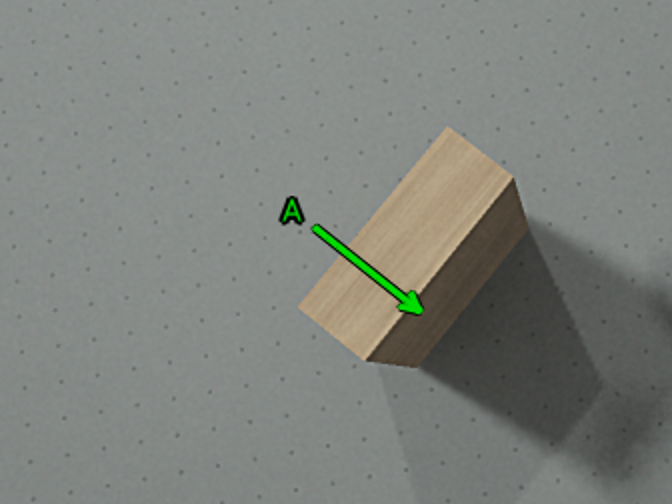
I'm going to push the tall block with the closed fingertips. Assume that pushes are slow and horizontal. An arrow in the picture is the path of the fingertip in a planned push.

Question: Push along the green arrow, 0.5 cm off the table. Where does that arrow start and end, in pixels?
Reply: From [315, 228] to [418, 310]

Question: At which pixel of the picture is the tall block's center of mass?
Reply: [430, 261]

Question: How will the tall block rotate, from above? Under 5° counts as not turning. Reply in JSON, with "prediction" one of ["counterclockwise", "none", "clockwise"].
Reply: {"prediction": "counterclockwise"}
